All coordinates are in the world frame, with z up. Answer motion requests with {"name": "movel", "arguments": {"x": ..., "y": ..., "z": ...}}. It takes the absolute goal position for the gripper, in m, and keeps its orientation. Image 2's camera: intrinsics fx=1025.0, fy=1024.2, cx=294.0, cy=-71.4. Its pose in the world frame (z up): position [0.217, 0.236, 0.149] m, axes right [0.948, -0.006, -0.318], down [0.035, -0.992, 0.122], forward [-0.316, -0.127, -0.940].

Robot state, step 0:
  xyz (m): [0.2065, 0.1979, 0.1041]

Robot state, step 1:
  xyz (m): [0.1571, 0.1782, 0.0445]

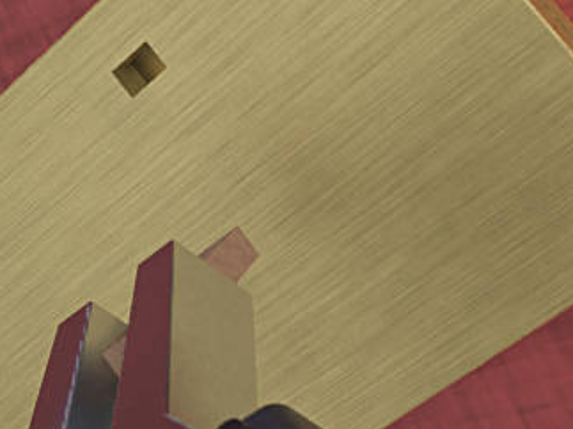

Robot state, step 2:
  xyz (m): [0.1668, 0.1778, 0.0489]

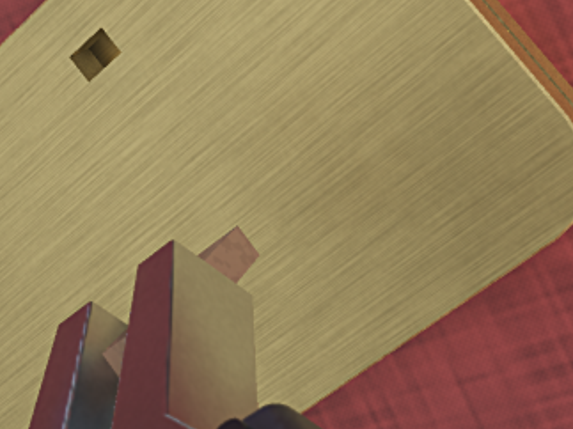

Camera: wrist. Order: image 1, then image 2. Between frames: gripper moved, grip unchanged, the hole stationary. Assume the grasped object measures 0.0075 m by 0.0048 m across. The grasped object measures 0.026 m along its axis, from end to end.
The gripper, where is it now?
[0.1668, 0.1778, 0.0489]
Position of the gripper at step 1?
[0.1571, 0.1782, 0.0445]
